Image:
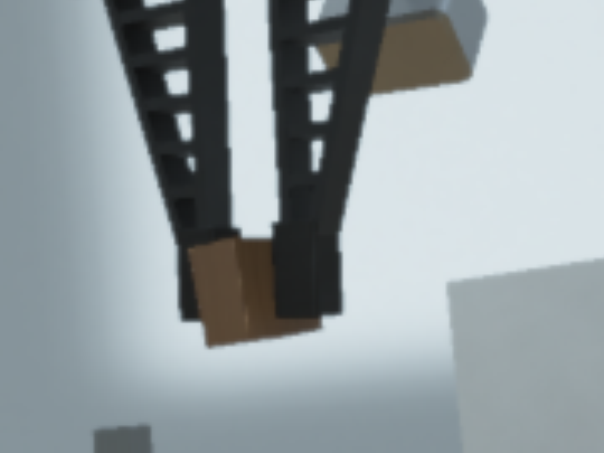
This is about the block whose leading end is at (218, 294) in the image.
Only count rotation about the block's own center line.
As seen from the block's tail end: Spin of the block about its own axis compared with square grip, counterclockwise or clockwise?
Clockwise
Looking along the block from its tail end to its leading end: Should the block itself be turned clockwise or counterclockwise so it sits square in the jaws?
Counterclockwise
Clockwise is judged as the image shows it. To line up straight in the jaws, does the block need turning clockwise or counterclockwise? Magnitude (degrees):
Clockwise, 9 degrees
